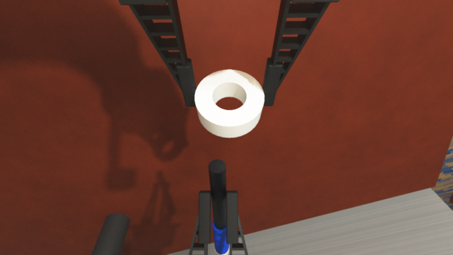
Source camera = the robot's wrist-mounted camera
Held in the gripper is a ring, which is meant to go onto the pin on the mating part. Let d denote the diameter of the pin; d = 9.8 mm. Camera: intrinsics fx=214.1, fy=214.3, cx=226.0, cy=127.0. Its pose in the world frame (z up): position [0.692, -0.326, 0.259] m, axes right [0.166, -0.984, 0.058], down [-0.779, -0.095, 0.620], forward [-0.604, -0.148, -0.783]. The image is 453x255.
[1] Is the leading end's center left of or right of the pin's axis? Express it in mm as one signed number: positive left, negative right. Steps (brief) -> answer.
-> Leading end at [229, 109], pin at [217, 166]
Gap along the axis ≈ 17.5 mm
Pushed straight on, it lands at [229, 131]
Its miss has a component of 13.1 px right
Scale that way ≈ 1.64 px/mm
Offset = 13.1 / 1.64 = 8.0 mm
So: -8.0
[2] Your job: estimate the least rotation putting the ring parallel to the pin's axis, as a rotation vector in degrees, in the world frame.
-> [-4, 22, -1]
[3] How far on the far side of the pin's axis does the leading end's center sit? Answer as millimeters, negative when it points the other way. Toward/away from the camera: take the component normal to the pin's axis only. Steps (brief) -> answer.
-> Leading end at [229, 109], pin at [217, 166]
Gap along the axis ≈ 17.5 mm
Pushed straight on, it lands at [229, 131]
Its miss has a component of 34.2 px away from the camera
Scale that way ≈ 1.17 px/mm
Offset = 34.2 / 1.17 = 29.2 mm
So: 29.2
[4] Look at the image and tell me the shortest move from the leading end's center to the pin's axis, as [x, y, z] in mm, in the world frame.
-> [-2.4, 8.6, 29.0]
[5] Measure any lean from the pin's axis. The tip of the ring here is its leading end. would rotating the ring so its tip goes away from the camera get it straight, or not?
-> no
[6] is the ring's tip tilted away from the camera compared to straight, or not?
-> yes
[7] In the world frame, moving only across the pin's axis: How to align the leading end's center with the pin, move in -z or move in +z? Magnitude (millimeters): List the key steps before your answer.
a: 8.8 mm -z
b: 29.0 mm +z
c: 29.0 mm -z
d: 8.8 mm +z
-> Move right ≈ -8.0 mm, along [0.18, -0.98, 0.03]
Move away from the camera ≈ -29.2 mm, along [0.03, -0.02, -1.00]
z: -8.0 × 0.03 + -29.2 × -1.0 = 29.0 mm
So: b
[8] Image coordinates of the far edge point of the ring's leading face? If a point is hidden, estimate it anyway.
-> [228, 84]
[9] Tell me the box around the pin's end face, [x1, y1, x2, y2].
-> [208, 159, 225, 173]
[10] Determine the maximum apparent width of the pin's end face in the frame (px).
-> 18 px
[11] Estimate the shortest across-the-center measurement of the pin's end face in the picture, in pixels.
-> 14 px
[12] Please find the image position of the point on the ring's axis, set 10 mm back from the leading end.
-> [229, 99]
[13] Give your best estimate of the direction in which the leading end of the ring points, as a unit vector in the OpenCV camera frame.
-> [0.00, 0.47, 0.88]
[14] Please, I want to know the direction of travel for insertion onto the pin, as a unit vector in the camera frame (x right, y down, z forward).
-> [0.01, 0.77, 0.64]
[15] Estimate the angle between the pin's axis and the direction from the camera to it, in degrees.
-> 40°
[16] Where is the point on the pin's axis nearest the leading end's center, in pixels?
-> [215, 143]
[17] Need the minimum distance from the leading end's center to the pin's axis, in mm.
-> 30.3 mm
